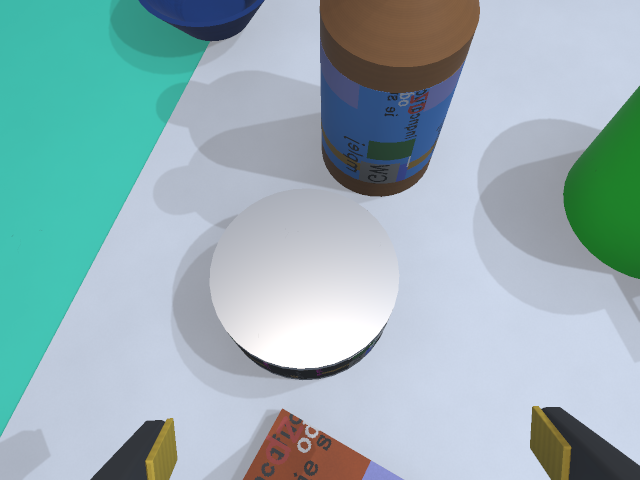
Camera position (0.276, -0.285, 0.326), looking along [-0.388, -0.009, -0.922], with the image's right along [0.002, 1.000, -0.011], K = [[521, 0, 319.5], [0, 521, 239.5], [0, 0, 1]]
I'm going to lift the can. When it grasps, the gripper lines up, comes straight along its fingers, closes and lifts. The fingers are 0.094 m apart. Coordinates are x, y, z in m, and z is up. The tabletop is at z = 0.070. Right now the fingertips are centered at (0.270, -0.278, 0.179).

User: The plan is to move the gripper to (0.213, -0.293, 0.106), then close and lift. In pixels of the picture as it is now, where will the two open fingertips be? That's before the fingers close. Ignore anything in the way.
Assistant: (200, 306) and (415, 299)

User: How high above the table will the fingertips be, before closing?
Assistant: 0.036 m

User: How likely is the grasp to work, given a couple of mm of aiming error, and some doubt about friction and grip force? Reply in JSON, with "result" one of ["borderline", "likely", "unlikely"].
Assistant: {"result": "borderline"}

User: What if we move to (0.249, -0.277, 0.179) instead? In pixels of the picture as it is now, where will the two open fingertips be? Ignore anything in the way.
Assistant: (186, 358) and (521, 347)
